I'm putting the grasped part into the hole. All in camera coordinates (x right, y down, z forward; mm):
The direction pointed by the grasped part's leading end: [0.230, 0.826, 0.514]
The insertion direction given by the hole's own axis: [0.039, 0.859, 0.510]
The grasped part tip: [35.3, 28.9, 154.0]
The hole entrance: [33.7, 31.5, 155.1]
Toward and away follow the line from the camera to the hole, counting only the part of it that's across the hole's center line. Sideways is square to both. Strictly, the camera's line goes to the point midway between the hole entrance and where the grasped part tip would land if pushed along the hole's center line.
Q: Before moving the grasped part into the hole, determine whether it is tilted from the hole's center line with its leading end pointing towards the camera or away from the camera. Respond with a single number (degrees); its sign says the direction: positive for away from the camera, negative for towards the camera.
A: 4
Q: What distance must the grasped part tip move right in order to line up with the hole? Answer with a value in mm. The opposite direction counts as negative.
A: -2
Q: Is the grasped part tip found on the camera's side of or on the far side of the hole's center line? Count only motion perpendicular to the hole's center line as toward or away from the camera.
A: far side
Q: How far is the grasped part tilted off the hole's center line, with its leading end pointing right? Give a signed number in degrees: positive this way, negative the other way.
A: 10
